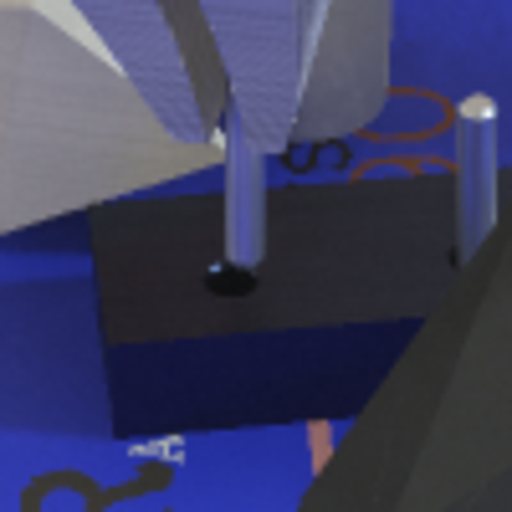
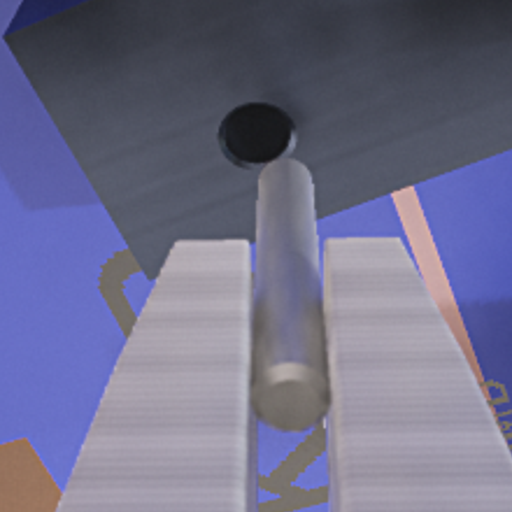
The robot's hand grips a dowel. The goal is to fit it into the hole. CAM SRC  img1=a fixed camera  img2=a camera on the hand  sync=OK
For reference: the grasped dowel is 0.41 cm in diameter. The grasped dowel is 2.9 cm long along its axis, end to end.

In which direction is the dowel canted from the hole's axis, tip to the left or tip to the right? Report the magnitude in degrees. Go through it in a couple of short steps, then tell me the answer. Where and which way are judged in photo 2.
Tip at (285, 180)
20 mm back along its center line: (288, 315)
If it were straight, that would be at (295, 358)
The difference has a component of 5.9 px to the left
At about 17.12 px/mm, that's 5.9 / 17.12 = 0.3 mm
Its tail end leans asin(0.3 / 20) = 1° that way, so its tip points to the right
Answer: 1 degree right
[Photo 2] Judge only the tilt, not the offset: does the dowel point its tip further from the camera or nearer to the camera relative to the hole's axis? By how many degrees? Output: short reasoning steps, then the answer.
If it were straight, the dowel would be seen about 32° from end-on
It's seen about 23° from end-on
Its tail end leans 32 - 23 = 9° nearer to the camera, so its tip points further from the camera
Answer: 9 degrees further
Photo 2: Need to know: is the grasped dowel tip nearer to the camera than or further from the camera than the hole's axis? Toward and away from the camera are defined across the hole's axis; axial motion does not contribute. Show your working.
Photo 2: tip at (285, 180), hole at (257, 137)
Photo 1: tip at (245, 259), hole at (231, 279)
Let g be the gap along the axis, d the offset away from photo 2's camera, and s the offset to the right in photo 2
s ≈ 2.1 mm
In photo 2 it looks 3.4 mm out along the axis: 0.49 g + 0.87 d - 0.02 s = 3.4
In photo 1 it looks 2.1 mm out along the axis: 0.79 g - 0.59 d - 0.17 s = 2.1
Solving: g = 4.3 mm, d = 1.6 mm
Answer: Further
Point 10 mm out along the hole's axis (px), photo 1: (228, 205)
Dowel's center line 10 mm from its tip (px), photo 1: (244, 177)
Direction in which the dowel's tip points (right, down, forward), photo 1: [-0.02, 0.83, 0.56]
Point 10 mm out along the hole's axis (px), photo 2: (258, 205)
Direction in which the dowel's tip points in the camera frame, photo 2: [0.03, -0.31, 0.95]
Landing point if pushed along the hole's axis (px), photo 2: (283, 152)
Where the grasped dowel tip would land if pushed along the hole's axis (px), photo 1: (246, 290)
